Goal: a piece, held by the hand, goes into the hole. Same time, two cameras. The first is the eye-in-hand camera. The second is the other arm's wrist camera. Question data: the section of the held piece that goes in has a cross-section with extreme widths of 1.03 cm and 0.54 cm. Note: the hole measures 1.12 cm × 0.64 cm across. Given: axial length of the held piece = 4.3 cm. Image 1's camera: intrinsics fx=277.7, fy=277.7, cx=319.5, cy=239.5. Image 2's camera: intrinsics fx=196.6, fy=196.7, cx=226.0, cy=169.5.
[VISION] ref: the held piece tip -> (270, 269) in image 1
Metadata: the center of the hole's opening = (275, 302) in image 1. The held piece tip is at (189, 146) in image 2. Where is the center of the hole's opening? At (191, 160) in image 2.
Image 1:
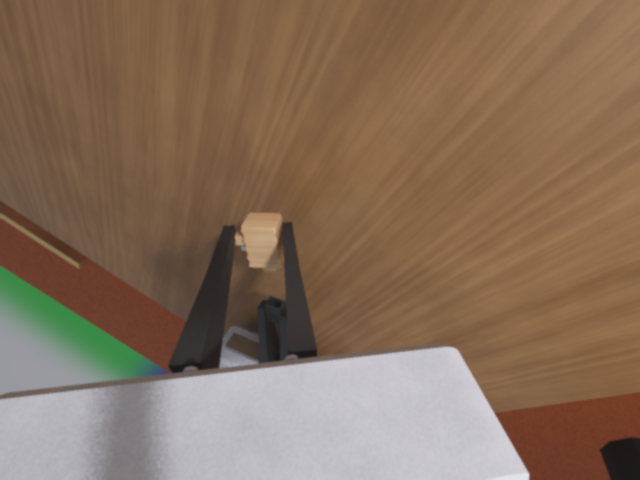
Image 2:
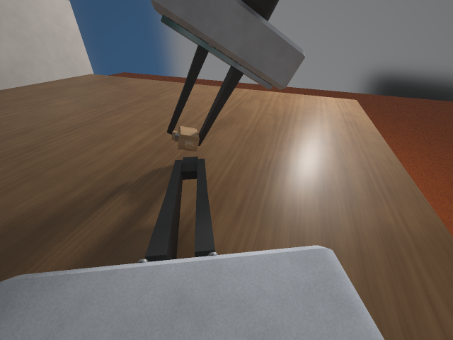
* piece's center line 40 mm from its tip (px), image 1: (262, 223)
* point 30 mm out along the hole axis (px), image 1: (272, 279)
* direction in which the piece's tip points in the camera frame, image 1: [0.03, 0.82, 0.58]
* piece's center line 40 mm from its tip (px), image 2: (187, 134)
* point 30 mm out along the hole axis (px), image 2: (191, 145)
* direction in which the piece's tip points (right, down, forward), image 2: [0.23, 0.51, -0.83]
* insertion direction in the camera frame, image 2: [0.11, 0.60, -0.79]
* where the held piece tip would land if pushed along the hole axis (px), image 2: (187, 164)
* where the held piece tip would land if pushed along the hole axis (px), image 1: (273, 297)

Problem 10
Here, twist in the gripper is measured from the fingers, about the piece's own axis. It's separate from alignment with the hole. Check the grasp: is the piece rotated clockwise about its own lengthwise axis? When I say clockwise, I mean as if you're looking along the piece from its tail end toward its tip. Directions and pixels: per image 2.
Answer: yes

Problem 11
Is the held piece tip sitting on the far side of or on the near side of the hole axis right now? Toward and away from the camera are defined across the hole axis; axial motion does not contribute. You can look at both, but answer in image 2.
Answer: far side

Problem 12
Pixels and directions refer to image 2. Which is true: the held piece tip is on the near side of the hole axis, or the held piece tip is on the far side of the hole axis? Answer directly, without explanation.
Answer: far side

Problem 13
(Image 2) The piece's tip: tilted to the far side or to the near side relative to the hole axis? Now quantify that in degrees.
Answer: near side, 7°

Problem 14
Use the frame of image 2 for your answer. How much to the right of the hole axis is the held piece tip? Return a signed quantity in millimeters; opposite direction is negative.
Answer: -3.0

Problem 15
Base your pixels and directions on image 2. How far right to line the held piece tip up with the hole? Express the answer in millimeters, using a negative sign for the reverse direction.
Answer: 3.0

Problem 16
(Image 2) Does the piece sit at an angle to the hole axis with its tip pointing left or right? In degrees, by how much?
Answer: right, 6°

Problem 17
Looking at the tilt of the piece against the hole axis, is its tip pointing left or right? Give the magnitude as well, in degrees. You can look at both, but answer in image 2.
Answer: right, 6°

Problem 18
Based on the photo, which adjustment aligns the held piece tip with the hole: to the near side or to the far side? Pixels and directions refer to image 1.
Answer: near side

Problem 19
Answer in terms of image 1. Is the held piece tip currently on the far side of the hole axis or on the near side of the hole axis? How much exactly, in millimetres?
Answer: far side, 5.4 mm
